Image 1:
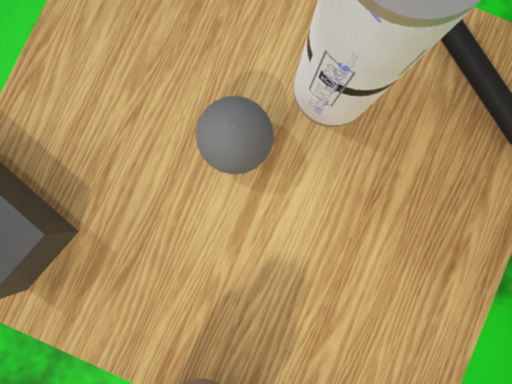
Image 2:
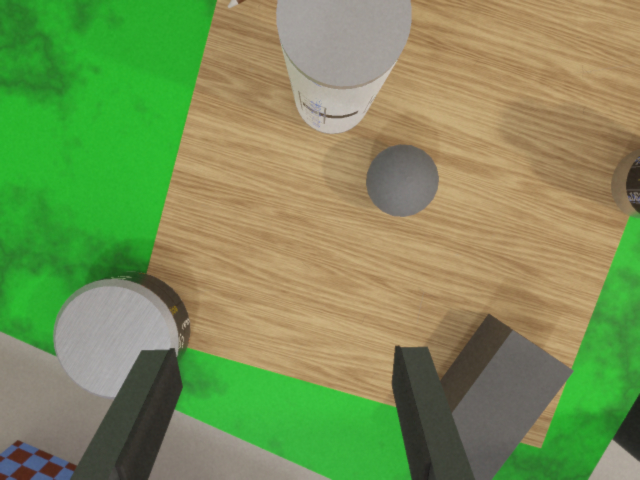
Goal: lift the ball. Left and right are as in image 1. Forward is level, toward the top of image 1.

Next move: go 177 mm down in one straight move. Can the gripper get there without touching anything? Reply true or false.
true
